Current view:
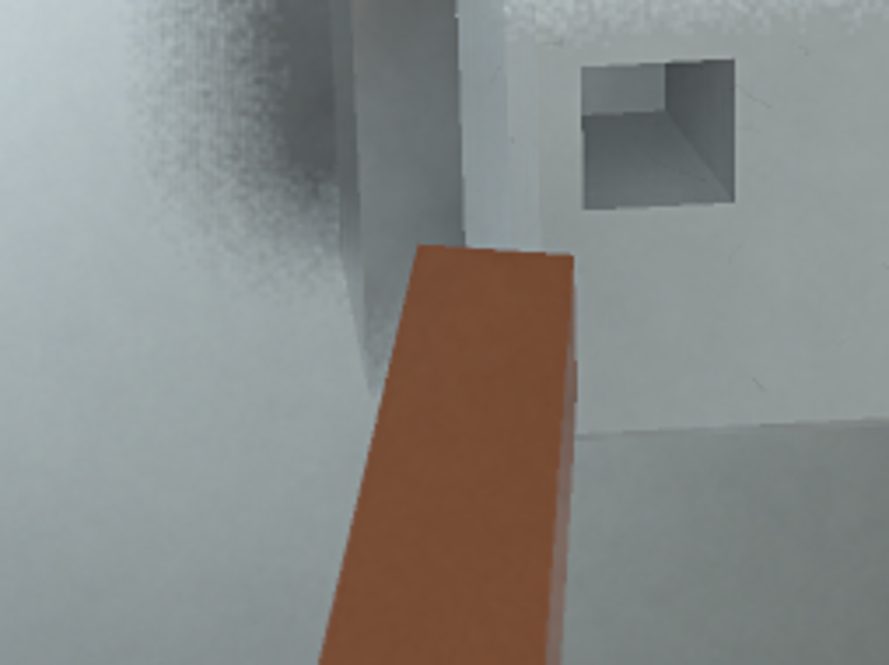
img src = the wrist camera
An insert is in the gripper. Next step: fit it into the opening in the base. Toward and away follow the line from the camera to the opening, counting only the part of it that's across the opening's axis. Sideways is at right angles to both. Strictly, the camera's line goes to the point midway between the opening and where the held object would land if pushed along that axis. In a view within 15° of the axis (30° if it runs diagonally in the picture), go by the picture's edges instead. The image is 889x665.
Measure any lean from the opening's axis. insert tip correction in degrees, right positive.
-15.7
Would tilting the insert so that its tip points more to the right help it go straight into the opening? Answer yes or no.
no
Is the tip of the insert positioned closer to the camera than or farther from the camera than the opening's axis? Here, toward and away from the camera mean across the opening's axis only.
Farther
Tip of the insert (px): (497, 317)
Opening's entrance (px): (658, 135)
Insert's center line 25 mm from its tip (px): (459, 582)
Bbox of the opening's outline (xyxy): [580, 58, 735, 210]
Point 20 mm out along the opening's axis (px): (751, 265)
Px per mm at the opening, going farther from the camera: 12.9
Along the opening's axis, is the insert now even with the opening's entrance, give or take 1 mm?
No
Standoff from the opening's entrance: 9.8 mm
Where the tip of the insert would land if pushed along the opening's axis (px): (472, 250)
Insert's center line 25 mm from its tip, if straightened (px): (585, 555)
